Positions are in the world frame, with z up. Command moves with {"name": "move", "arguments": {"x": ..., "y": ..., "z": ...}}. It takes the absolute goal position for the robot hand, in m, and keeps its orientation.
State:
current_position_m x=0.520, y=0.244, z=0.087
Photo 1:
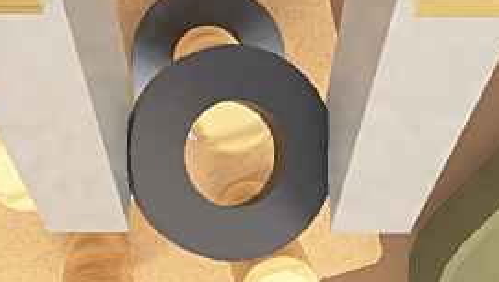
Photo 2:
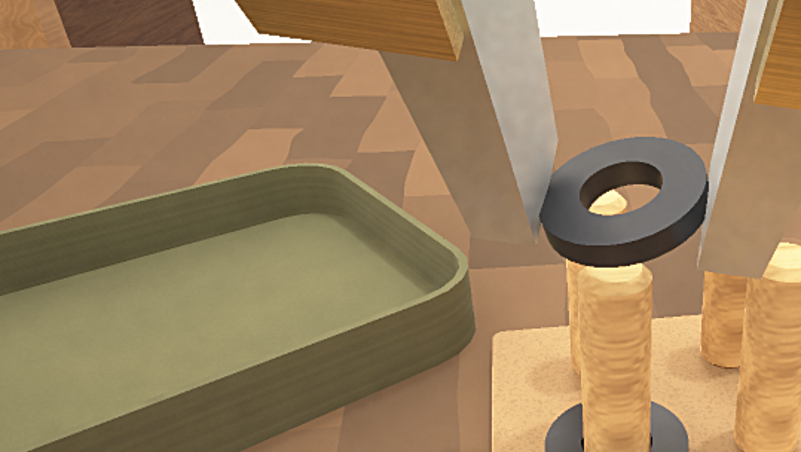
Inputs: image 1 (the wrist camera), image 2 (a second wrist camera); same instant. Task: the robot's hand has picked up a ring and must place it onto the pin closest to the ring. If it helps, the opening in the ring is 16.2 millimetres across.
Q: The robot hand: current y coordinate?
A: 0.244
